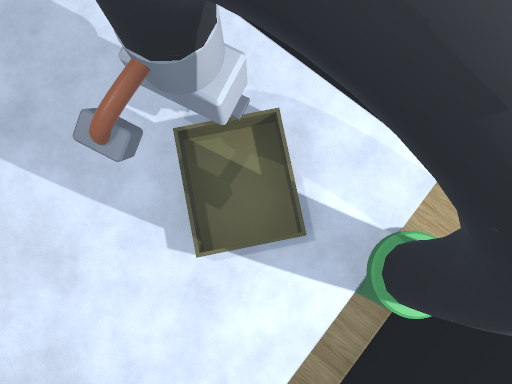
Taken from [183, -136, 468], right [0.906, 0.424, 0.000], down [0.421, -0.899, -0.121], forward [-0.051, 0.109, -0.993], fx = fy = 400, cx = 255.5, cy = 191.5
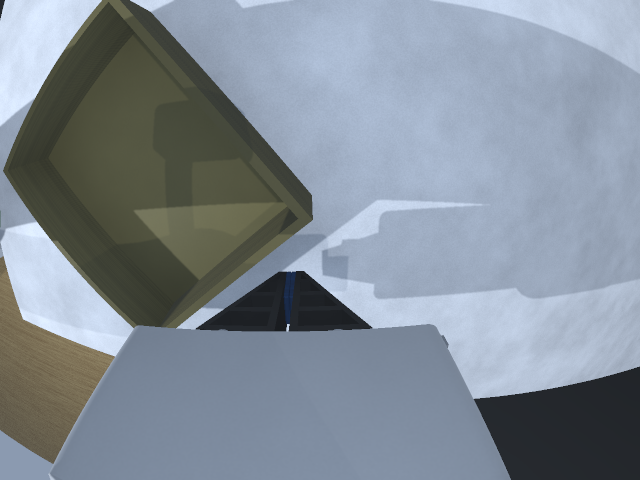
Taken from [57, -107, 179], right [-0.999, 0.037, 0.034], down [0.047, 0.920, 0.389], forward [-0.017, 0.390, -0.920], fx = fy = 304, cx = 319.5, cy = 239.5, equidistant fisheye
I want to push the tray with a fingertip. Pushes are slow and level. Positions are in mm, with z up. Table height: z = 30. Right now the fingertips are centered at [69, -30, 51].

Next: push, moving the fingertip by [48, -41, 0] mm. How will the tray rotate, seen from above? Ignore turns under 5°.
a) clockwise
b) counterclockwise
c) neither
c
